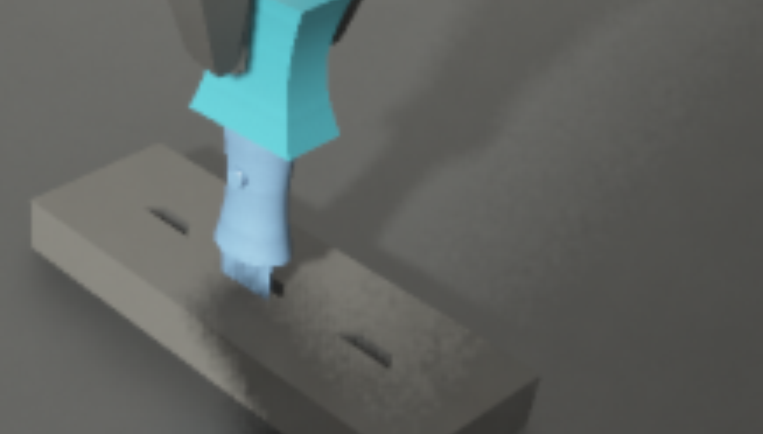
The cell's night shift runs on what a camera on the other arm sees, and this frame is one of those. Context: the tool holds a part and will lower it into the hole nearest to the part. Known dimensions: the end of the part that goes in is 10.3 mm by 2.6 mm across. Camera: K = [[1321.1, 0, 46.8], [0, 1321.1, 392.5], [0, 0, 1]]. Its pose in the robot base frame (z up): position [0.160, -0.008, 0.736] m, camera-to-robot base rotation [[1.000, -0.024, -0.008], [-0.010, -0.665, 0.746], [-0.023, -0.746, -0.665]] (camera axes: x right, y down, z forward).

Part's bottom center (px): (250, 282)
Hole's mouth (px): (263, 279)
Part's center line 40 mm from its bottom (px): (268, 49)
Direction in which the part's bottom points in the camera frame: [0.04, 0.75, 0.66]
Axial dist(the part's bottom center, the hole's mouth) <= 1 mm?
Yes
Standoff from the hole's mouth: 0.2 mm
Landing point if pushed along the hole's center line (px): (250, 283)
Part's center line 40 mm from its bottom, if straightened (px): (273, 49)
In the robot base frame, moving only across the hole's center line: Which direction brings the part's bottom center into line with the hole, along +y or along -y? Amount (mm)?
+y, 1.1 mm
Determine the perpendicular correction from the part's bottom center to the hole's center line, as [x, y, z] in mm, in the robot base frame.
[2.3, 1.1, 0.0]
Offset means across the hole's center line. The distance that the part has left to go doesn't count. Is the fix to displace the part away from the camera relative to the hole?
Yes
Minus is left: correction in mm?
2.0 mm
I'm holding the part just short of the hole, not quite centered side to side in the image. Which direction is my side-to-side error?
Leftward.
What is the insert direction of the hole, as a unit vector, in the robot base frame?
[0.00, 0.00, -1.00]
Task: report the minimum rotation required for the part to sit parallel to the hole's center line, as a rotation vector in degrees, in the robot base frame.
[0, 1, 0]
